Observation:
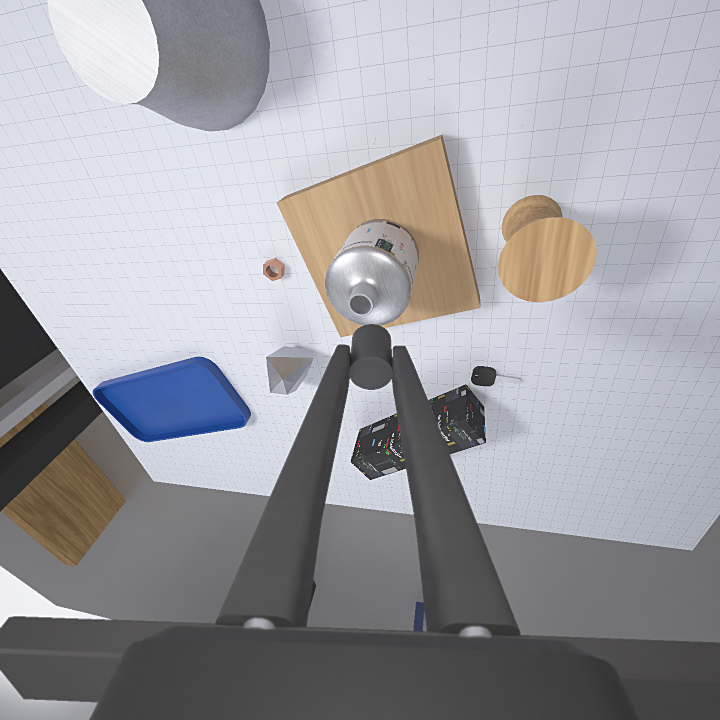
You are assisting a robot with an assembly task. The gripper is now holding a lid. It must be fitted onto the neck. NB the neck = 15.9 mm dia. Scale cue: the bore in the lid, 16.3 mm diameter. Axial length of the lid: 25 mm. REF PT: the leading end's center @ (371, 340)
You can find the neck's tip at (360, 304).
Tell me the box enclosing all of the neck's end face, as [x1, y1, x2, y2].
[347, 293, 373, 316]
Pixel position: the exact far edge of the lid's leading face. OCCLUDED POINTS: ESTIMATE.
(365, 354)
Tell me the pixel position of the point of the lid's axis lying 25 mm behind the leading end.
(370, 373)
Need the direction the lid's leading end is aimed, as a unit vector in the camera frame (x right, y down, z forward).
[0.03, -0.62, 0.78]
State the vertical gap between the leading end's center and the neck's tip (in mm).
46 mm
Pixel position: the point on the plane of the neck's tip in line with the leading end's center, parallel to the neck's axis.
(386, 295)
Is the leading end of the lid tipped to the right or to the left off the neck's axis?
left
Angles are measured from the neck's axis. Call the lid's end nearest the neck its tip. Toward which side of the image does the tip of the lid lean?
Left
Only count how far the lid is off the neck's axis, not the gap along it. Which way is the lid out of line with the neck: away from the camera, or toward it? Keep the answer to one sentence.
It is out of line toward the camera.
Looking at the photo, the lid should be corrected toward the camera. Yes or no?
No
